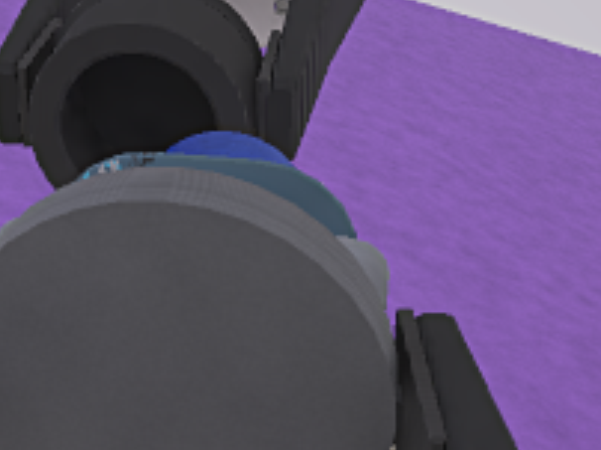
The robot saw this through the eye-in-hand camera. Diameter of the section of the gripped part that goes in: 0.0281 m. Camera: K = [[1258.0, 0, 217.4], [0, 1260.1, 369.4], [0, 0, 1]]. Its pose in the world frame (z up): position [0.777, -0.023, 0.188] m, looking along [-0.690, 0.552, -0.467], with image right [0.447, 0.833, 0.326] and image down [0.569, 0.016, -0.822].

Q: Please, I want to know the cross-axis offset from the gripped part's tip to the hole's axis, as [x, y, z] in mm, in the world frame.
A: [-11.0, -15.6, -4.7]

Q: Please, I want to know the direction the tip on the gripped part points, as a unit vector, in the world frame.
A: [-0.82, 0.57, 0.09]

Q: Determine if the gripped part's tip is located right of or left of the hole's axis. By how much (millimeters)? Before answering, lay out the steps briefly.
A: Tip at (227, 208), hole at (137, 133)
Gap along the axis ≈ 26.5 mm
Pushed straight in, it lands at (244, 146)
Its miss has a component of 104.7 px right
Scale that way ≈ 5.5 px/mm
Offset = 104.7 / 5.5 = 19.0 mm
Answer: right, 19.0 mm

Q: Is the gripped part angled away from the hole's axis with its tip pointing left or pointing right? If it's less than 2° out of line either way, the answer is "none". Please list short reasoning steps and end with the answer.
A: Tip at (227, 208)
50 mm back along its center line: (176, 371)
If it were straight, that would be at (182, 372)
The difference has a component of 6.1 px left
At about 7.62 px/mm, that's 6.1 / 7.62 = 0.8 mm
Its rear end leans asin(0.8 / 50) = 1° that way, so its tip points right
Answer: none

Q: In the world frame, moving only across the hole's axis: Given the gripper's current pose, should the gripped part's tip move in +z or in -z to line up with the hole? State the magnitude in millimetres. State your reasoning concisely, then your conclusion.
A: Move right ≈ -19.0 mm, along [0.56, 0.83, -0.02]
Move away from the camera ≈ 5.1 mm, along [-0.08, 0.04, -1.00]
z: -19.0 × -0.02 + 5.1 × -1.0 = -4.7 mm
Answer: -z, 4.7 mm

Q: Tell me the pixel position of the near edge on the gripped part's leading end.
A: (255, 138)

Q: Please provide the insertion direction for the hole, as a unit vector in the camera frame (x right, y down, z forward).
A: [0.12, -0.54, 0.84]

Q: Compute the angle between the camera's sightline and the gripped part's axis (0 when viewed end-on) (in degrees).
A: 26°

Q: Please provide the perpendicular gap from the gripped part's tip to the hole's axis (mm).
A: 19.7 mm
